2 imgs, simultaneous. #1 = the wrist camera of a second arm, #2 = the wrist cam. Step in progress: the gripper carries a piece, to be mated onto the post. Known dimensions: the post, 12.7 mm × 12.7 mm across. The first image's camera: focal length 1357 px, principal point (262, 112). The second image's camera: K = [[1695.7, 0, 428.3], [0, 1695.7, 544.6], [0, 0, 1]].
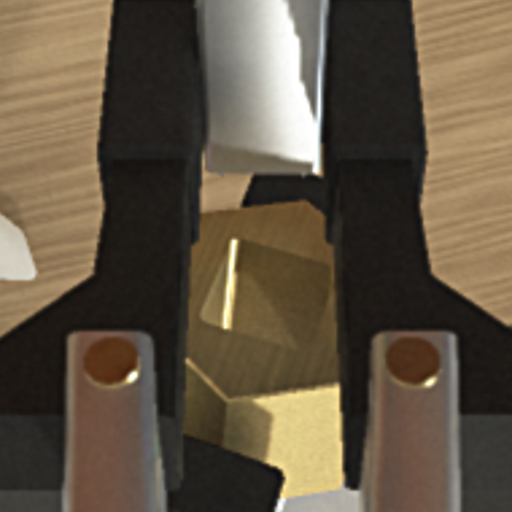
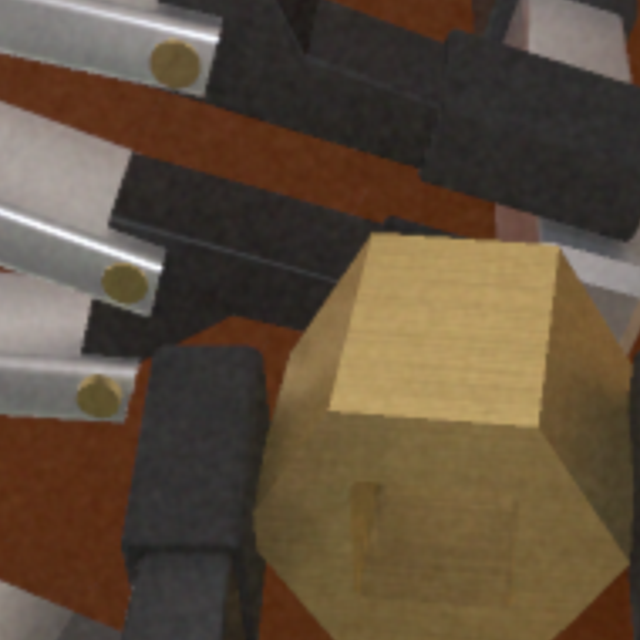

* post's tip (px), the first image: (262, 140)
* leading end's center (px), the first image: (269, 292)
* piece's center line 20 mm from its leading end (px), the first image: (256, 391)
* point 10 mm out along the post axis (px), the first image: (262, 192)
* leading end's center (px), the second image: (464, 363)
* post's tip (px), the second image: (581, 322)
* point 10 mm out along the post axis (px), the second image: (587, 385)
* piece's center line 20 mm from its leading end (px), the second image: (437, 520)
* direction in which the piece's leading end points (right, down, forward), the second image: [0.12, -0.71, 0.70]
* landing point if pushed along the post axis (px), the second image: (463, 281)
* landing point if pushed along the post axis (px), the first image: (270, 227)
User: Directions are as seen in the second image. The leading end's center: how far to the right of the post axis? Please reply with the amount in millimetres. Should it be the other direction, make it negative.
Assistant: -11
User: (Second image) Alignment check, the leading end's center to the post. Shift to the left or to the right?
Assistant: right
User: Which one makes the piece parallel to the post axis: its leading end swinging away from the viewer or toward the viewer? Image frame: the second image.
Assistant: away
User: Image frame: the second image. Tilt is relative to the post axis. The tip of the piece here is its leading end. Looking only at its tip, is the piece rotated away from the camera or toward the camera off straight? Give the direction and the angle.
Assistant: Toward the camera, 2°
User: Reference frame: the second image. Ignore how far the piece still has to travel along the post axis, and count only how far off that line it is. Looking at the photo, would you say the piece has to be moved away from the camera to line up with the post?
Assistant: Yes
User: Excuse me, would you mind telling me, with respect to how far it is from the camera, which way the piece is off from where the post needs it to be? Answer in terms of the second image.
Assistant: Too near the camera
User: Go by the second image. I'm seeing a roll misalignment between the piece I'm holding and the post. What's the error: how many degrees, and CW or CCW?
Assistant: 18° CCW
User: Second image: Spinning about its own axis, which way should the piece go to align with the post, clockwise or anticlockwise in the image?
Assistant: It should go clockwise.
